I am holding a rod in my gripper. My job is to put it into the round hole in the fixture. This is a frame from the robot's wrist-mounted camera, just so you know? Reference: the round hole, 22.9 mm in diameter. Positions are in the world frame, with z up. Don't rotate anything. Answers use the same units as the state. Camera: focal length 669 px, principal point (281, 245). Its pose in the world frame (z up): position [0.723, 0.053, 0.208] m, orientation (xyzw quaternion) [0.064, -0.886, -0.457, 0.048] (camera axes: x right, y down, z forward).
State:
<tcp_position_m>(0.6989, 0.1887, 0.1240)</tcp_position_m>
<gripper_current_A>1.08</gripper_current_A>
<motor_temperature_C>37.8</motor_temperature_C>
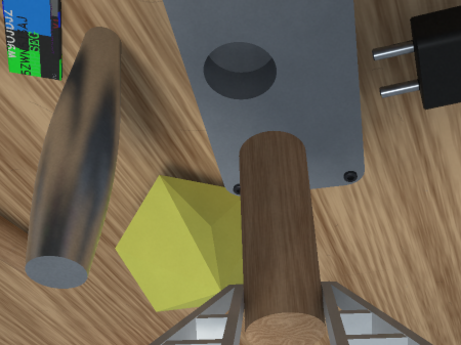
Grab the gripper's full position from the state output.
(0.6989, 0.1887, 0.1240)
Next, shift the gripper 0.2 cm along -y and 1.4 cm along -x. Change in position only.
(-0.0140, -0.0020, 0.0000)
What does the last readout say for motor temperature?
37.8 C
